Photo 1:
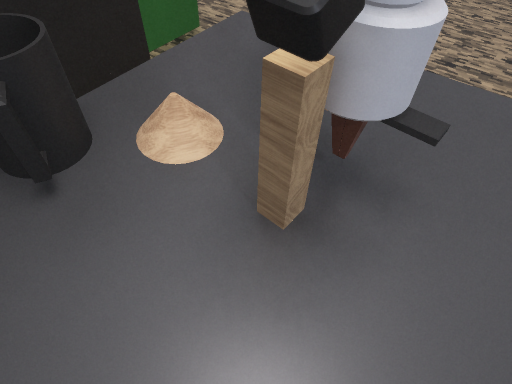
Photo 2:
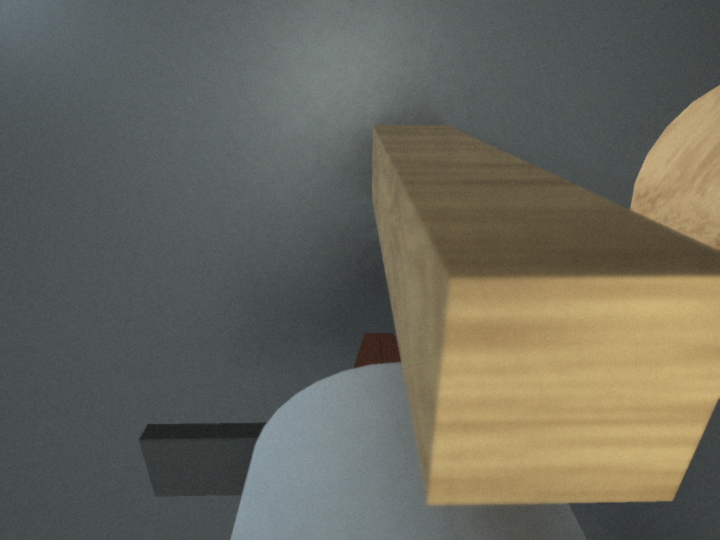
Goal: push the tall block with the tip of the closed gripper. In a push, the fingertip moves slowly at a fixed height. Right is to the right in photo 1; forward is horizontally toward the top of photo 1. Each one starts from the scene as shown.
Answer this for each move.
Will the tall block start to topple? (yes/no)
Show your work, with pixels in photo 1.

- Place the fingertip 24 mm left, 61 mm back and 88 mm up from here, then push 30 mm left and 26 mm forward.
Center of mass: [287, 149]
Path: [347, 109] to [286, 80]
The push is 112 mm up, and the edge of the base is 13 mm past the center of mass.
Tipping takes table friction over about 0.1, and most tables have more.
Answer: yes

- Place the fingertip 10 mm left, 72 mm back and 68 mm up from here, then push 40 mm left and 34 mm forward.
Center of mass: [287, 149]
Path: [368, 153] to [289, 112]
The push is 92 mm up, and the edge of the base is 13 mm past the center of mass.
Tipping takes table friction over about 0.1, and most tables have more.
Answer: yes
